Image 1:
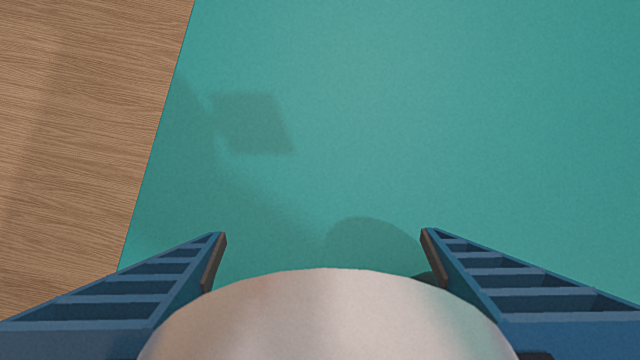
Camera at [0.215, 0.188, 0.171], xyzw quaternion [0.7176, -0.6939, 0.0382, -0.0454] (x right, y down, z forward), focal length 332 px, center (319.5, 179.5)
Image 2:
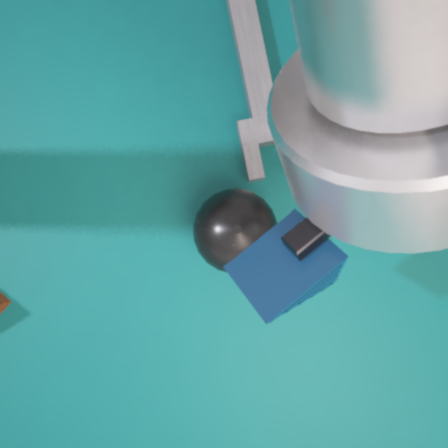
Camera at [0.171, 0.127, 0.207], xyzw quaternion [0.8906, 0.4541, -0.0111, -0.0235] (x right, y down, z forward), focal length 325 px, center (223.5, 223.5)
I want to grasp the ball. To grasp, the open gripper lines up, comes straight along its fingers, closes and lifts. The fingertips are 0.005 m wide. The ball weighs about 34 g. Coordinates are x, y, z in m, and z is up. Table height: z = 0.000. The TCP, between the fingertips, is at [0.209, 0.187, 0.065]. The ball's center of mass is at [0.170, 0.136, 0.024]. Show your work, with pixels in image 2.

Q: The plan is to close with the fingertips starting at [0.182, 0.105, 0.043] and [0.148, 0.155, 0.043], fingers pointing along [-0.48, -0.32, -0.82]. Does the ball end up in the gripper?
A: Open fingertips: [201, 284] and [242, 171]
Their height above the table: 0.043 m
Way in: clear.
The fingers overlap it by 0.007 m from their tips.
They meet a corner or a slope.
That's too steep for friction to hold.
Answer: No.
